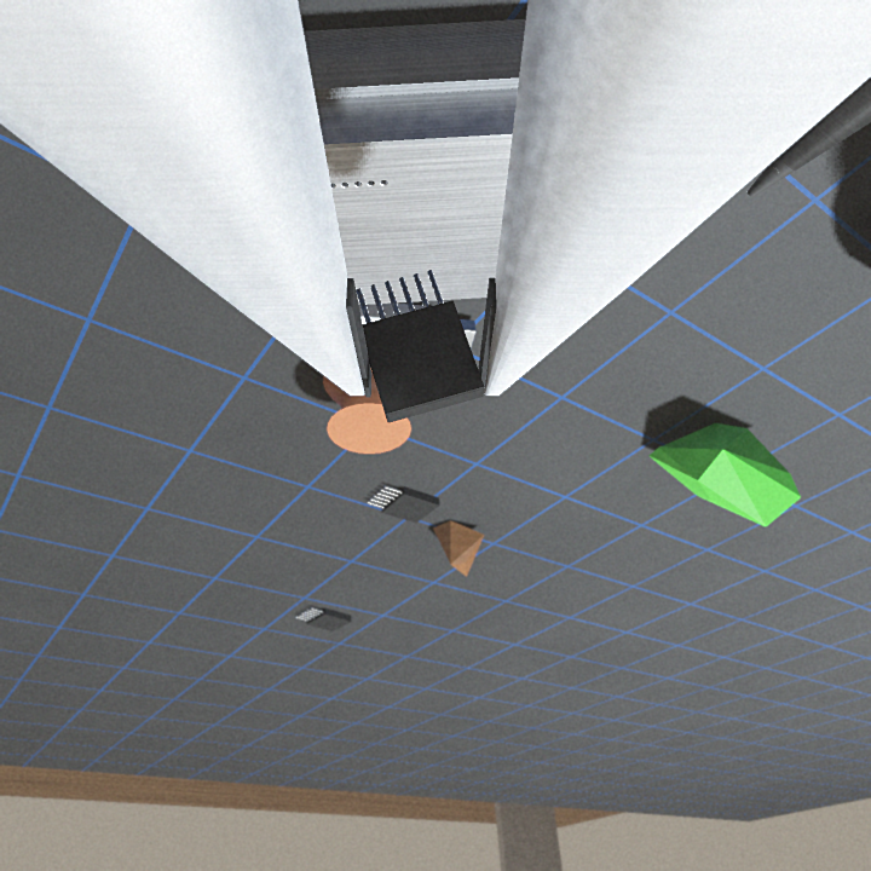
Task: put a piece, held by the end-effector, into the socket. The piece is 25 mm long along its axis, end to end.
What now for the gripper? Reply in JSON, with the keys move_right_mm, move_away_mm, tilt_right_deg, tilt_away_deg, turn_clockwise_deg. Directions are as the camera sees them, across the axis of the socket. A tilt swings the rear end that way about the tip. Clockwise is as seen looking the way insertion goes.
{"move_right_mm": -7.2, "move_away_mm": 9.0, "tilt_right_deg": -13, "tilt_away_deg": 3, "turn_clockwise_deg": -1}
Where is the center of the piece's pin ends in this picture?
[394, 280]
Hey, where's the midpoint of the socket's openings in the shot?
[351, 184]
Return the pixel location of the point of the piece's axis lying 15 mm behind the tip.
[419, 355]
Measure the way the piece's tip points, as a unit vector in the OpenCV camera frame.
[-0.29, -0.89, 0.35]
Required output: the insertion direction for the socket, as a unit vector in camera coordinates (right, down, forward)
[-0.06, -0.94, 0.34]
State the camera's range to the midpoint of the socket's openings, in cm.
15.0 cm
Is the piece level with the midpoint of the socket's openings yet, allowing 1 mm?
No
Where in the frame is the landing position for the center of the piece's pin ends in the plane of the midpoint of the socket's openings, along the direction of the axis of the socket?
[388, 151]
